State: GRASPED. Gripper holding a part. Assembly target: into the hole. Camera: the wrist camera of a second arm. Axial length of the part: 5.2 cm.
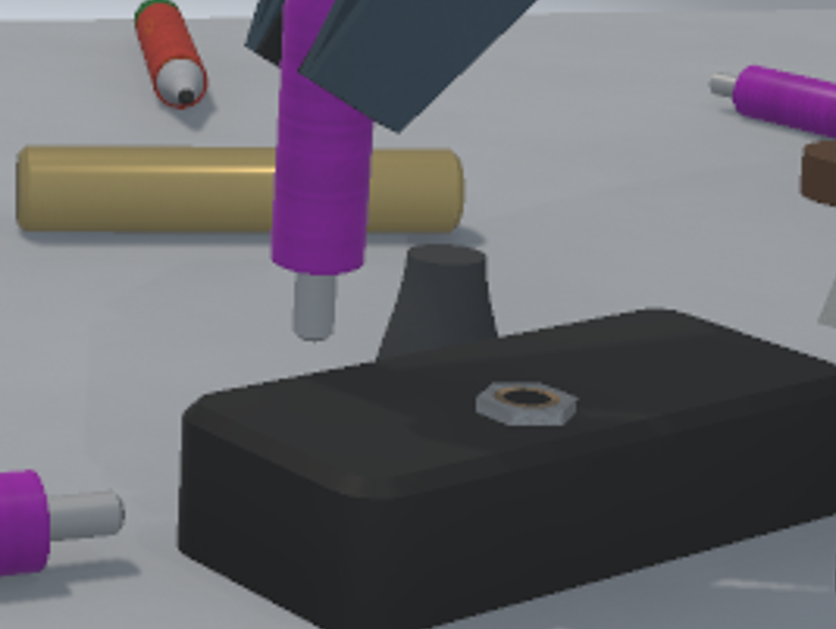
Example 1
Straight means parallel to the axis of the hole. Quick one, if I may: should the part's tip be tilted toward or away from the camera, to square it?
Toward

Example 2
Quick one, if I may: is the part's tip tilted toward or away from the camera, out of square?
Away

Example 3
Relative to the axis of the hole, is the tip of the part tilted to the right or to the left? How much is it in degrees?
1 degree left

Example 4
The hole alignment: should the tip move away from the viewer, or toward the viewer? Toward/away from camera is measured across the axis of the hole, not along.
toward

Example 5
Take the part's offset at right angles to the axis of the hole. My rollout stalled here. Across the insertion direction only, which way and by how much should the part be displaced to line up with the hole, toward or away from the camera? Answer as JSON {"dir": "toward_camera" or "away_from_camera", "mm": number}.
{"dir": "toward_camera", "mm": 15.8}

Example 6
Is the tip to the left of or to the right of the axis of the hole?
left

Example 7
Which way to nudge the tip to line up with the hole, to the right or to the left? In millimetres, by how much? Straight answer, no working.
28.0 mm right
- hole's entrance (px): (526, 397)
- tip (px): (312, 336)
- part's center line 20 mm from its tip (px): (321, 193)
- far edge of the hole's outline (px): (526, 390)
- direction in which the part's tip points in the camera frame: [-0.06, 0.96, 0.27]
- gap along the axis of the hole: 1.6 mm
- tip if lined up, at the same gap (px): (527, 385)
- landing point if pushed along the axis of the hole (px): (312, 347)
